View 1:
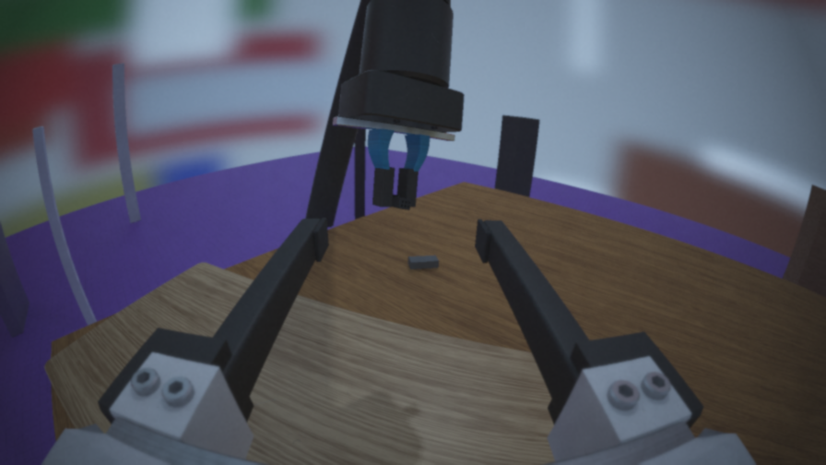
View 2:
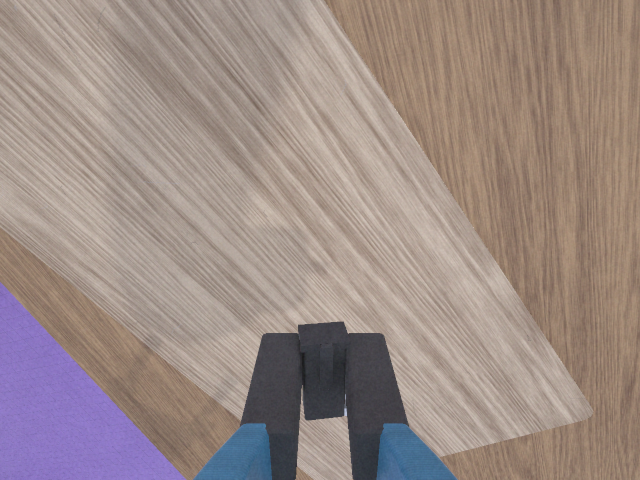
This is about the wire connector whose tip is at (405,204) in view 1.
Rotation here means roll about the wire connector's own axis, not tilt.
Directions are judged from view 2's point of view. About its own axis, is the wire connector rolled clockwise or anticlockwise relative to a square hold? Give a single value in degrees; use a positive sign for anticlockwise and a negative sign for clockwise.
+7.8
